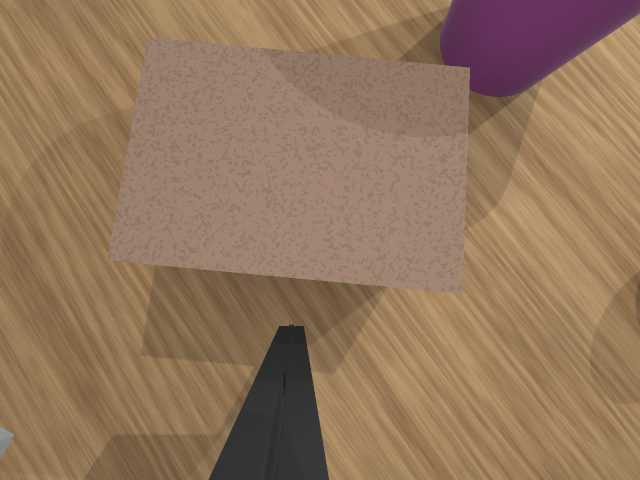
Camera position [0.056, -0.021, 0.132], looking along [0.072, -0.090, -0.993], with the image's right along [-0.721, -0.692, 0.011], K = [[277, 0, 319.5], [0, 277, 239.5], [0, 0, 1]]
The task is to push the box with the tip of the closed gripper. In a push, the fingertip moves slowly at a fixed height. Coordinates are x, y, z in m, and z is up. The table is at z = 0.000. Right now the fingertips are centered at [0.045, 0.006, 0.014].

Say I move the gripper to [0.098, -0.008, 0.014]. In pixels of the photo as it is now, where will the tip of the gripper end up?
[226, 226]

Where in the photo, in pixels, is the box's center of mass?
[303, 195]

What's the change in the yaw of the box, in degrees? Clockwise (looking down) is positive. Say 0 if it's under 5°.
27

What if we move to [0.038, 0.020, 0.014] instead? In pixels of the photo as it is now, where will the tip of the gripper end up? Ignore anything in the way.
[280, 377]
